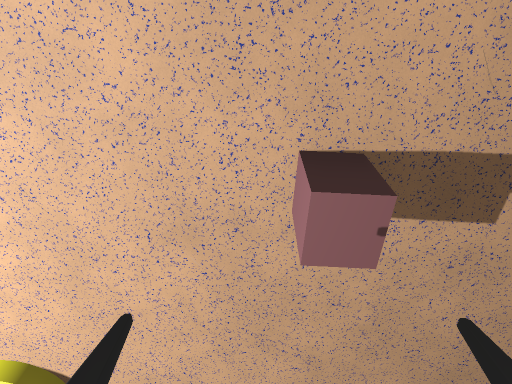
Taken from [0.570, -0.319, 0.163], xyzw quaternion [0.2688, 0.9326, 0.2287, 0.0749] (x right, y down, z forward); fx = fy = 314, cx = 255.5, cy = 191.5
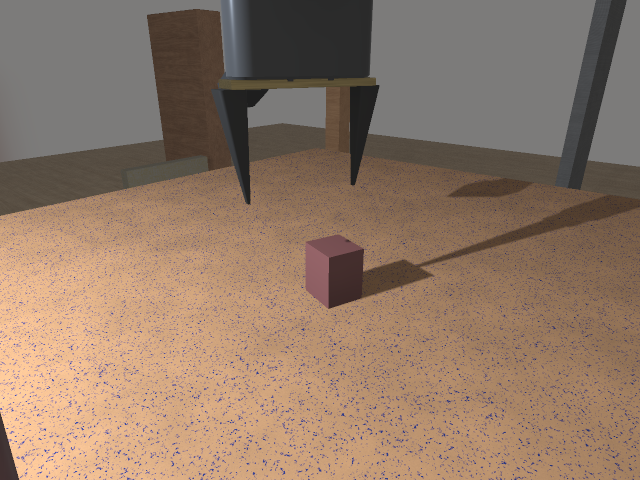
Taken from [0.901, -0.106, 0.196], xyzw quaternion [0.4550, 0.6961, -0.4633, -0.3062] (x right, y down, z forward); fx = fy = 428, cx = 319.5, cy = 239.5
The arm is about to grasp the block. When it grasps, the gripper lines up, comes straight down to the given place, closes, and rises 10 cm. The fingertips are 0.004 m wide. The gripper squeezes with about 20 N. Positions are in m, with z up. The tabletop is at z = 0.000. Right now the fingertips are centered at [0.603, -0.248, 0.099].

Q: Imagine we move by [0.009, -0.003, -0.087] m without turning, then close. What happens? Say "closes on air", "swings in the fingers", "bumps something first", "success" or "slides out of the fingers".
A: bumps something first
